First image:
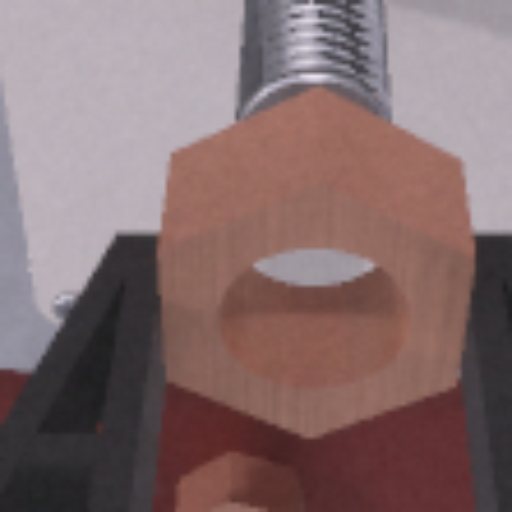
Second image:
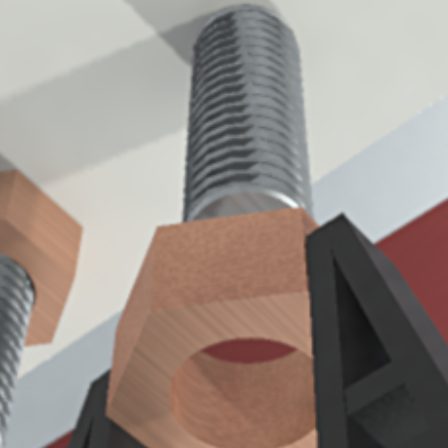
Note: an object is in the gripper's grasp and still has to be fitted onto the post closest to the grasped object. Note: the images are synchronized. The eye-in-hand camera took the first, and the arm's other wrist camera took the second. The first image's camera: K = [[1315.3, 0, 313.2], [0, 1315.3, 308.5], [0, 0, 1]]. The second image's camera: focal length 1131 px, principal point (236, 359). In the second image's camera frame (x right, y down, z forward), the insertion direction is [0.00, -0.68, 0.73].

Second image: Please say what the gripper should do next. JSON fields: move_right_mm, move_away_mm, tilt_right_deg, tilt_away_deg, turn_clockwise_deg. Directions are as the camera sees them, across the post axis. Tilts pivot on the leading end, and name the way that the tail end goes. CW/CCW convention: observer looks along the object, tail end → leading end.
{"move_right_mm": 0.1, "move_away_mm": 0.1, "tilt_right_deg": 0, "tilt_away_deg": 0, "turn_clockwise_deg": 0}
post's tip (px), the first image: (314, 142)
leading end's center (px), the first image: (314, 220)
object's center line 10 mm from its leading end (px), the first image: (314, 293)
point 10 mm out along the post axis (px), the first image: (314, 206)
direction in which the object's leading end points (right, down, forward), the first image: [0.00, -0.68, 0.73]
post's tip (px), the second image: (248, 243)
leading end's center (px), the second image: (248, 309)
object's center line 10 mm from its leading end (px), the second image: (249, 373)
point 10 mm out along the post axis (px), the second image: (248, 298)
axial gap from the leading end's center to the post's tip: 11.9 mm
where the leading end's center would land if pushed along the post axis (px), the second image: (247, 243)
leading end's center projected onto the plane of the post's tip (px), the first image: (314, 143)
